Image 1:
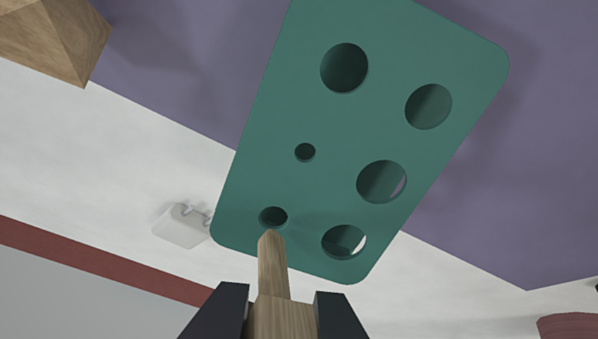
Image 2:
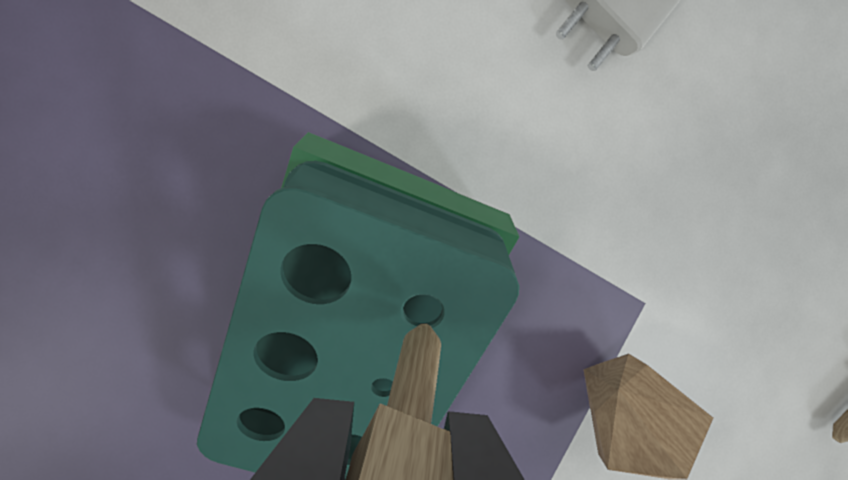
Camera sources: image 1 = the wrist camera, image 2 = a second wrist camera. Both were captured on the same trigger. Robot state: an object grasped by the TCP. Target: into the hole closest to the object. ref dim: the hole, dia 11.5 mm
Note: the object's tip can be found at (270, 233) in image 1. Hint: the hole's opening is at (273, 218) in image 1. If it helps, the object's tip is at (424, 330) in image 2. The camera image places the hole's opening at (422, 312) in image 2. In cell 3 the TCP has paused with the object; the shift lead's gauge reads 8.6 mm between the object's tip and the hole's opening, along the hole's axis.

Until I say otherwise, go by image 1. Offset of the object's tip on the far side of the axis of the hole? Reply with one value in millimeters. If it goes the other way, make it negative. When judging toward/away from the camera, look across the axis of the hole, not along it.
1
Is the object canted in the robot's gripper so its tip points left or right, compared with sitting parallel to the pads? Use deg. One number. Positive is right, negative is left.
-7
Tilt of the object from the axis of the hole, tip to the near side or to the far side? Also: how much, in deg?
0 degrees
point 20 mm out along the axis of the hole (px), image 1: (269, 252)
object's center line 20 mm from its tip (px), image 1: (273, 272)
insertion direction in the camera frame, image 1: [0.00, -0.45, 0.89]
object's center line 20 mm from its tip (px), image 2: (414, 383)
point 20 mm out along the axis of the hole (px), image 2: (422, 360)
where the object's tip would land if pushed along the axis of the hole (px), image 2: (424, 311)
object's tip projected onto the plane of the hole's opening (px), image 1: (272, 219)
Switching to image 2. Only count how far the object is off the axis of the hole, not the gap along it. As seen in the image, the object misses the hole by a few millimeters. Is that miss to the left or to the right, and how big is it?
To the right, 1 mm
